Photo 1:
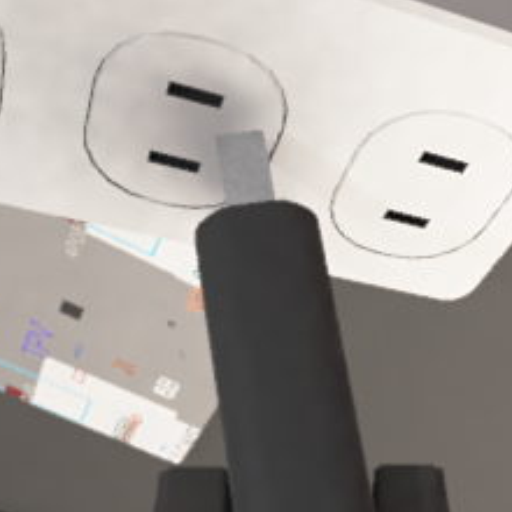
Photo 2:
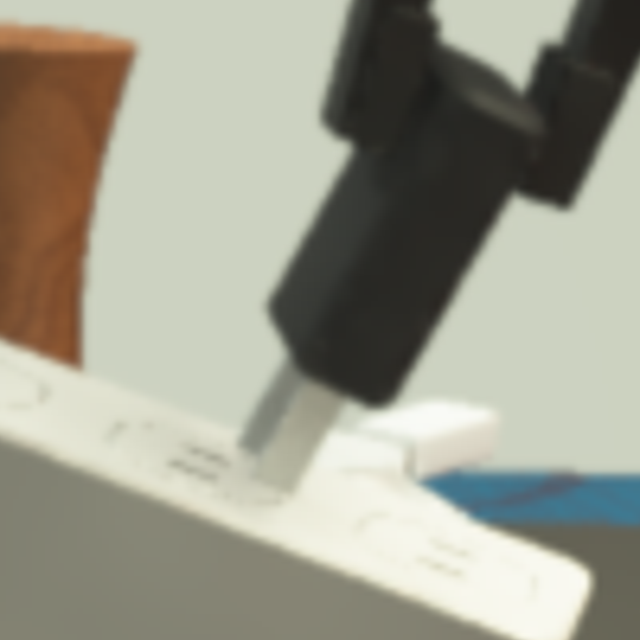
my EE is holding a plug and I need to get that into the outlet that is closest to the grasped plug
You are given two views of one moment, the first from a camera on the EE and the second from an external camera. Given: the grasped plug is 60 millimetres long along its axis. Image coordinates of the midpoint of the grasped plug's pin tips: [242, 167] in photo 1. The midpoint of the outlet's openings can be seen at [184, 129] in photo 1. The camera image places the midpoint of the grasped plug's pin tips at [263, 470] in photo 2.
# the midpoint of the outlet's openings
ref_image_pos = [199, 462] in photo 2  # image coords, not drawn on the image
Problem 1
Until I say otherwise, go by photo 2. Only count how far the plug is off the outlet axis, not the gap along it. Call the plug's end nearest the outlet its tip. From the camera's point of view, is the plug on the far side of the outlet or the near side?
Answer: The near side
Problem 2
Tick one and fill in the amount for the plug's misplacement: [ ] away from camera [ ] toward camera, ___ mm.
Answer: Toward camera, 2.1 mm
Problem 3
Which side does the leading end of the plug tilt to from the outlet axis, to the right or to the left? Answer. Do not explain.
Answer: left
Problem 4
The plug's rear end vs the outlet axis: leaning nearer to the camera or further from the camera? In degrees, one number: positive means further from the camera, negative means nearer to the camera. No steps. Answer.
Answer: 0
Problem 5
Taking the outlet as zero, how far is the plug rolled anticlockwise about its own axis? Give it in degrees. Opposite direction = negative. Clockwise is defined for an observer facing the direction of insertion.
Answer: 20
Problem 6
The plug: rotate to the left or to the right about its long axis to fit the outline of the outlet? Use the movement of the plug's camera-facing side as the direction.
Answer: left
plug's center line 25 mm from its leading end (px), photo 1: [269, 325]
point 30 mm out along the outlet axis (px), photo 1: [176, 320]
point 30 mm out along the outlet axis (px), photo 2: [276, 255]
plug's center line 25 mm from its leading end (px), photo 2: [354, 309]
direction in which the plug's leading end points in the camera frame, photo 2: [-0.46, 0.85, 0.25]
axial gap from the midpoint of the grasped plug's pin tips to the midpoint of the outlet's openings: 2.5 mm
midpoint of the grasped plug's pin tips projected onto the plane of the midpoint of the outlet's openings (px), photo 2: [257, 487]
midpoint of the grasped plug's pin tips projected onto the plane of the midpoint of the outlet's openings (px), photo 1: [243, 152]
